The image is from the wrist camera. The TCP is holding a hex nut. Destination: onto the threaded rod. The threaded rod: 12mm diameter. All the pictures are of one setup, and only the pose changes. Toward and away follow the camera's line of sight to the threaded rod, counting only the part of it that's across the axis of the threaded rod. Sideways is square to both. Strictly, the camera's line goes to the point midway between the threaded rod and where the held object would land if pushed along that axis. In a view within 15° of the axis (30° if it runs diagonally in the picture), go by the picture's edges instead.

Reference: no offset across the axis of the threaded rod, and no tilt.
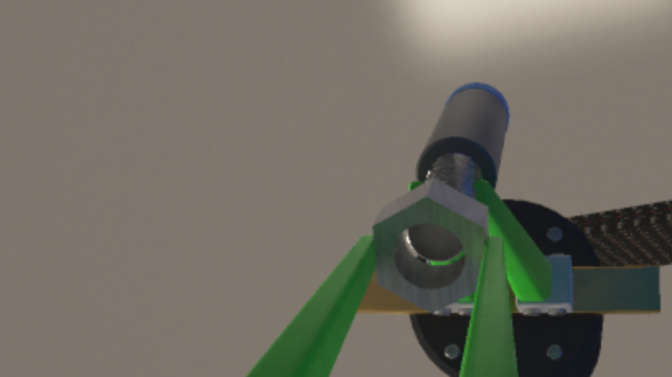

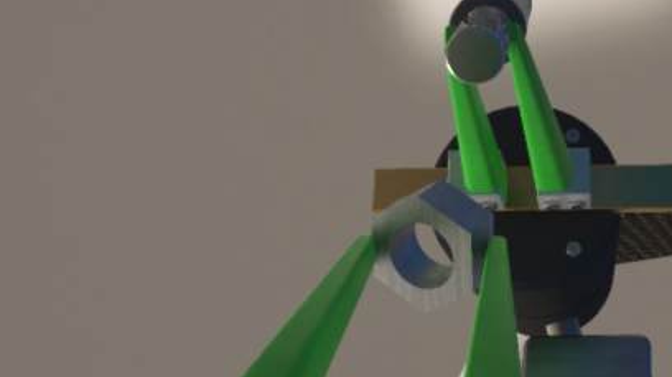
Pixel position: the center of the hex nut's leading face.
[445, 234]

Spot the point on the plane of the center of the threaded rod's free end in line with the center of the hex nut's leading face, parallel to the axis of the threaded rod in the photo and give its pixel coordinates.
[455, 201]

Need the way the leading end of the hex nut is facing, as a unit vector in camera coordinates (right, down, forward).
[0.35, -0.27, 0.90]

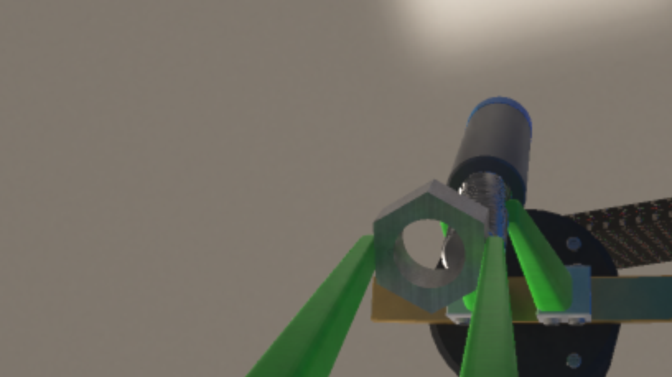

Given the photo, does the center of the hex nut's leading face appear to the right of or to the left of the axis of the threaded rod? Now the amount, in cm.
0.7 cm left

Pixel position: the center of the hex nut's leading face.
[436, 237]

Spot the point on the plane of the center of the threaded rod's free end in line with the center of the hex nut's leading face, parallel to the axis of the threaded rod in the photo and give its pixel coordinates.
[437, 234]

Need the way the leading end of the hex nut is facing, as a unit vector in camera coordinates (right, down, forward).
[0.03, -0.18, 0.98]

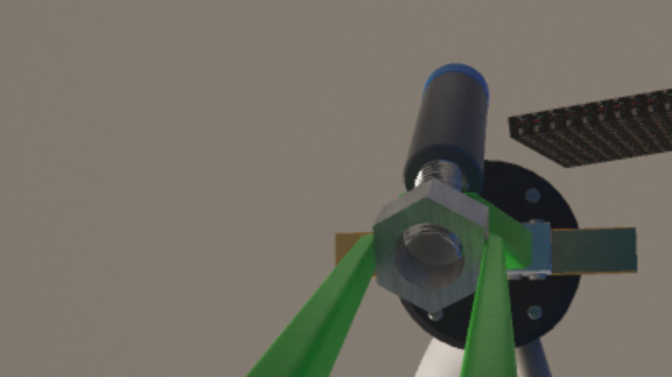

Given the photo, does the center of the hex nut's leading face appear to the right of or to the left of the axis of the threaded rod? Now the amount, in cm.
0.0 cm

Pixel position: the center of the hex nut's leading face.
[436, 234]

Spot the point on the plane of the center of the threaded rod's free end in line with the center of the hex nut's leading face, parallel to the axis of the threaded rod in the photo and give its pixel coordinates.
[437, 230]

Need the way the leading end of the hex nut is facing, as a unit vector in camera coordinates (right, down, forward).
[0.04, -0.28, 0.96]

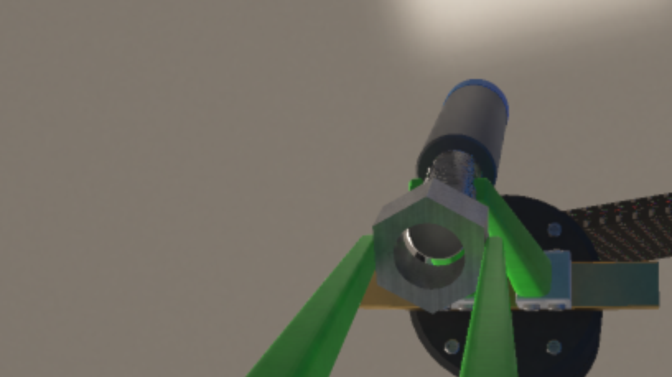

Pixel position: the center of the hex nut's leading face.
[436, 234]

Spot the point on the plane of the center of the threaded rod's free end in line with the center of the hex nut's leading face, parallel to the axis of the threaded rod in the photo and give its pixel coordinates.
[437, 233]

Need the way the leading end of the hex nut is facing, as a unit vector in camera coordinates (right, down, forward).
[0.04, -0.28, 0.96]

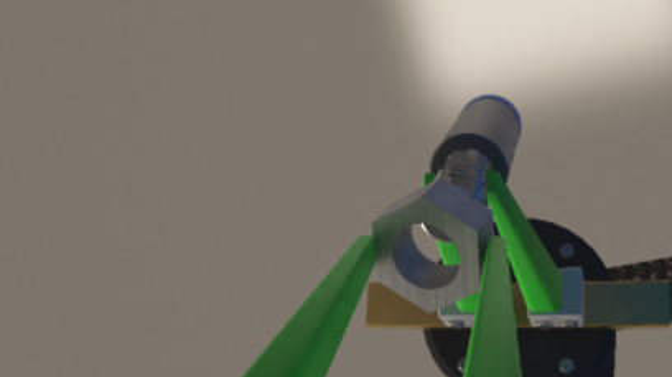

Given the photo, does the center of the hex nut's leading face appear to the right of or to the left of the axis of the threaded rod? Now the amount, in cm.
0.1 cm right

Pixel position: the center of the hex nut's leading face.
[443, 234]

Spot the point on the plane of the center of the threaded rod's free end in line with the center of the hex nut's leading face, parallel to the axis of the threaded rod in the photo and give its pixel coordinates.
[448, 222]

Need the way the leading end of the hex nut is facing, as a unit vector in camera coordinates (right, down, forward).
[0.24, -0.29, 0.93]

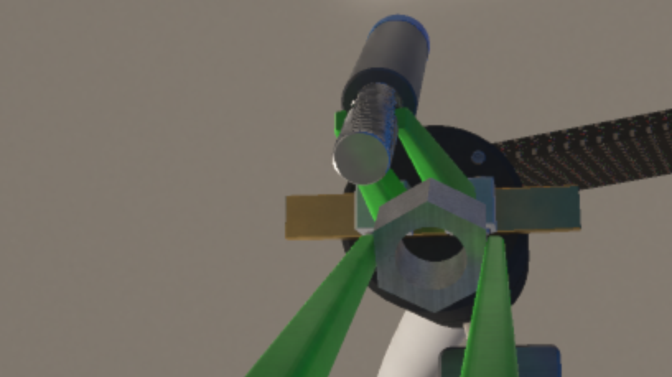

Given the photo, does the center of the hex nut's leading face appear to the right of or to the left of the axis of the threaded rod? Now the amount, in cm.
1.6 cm right

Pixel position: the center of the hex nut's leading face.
[433, 232]

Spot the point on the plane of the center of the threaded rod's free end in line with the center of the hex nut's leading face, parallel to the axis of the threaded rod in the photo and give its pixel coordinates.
[437, 196]

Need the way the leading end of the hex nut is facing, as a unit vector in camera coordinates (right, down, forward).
[-0.03, -0.36, 0.93]

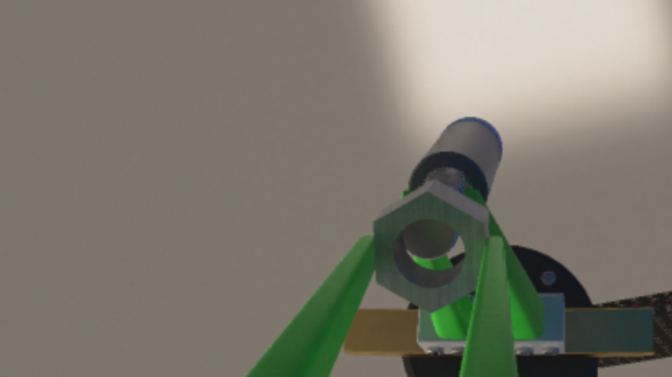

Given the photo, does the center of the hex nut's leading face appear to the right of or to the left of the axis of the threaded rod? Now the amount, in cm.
0.2 cm right

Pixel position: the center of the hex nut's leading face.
[436, 237]

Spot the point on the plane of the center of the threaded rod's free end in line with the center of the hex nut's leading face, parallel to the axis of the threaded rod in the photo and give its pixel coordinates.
[438, 234]

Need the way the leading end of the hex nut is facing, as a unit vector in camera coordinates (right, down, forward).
[0.04, -0.16, 0.99]
